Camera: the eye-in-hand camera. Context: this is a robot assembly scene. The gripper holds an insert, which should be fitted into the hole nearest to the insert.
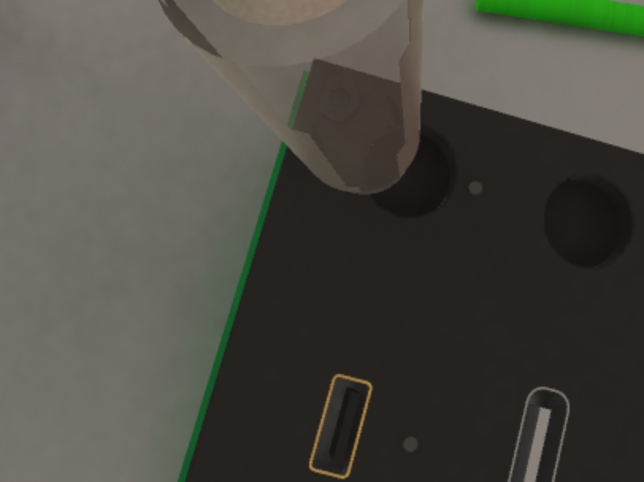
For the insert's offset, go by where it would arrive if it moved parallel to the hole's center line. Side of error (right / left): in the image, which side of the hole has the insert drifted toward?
Left

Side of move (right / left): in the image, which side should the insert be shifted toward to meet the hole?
Right

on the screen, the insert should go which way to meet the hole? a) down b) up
a

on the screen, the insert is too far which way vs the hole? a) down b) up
b

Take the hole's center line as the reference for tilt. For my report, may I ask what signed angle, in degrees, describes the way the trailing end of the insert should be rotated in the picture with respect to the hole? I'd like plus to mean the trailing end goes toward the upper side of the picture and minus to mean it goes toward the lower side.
-14.5°

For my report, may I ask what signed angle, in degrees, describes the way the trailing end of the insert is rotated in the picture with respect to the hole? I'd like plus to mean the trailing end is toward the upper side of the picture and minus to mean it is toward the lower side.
+14.5°

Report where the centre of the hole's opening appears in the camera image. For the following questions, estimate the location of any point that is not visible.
[410, 169]

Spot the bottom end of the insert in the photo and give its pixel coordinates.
[368, 155]

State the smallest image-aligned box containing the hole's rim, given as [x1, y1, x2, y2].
[364, 124, 456, 216]

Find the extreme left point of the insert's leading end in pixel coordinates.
[327, 158]

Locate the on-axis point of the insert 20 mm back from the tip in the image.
[343, 91]

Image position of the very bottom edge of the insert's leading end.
[365, 193]

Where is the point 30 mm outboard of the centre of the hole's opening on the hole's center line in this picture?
[439, 135]

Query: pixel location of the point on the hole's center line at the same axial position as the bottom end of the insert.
[417, 161]

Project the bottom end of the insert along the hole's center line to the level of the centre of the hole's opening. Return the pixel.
[363, 163]

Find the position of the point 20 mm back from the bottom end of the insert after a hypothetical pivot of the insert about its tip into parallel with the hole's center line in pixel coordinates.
[381, 130]

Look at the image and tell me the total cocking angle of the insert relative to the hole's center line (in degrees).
20.0
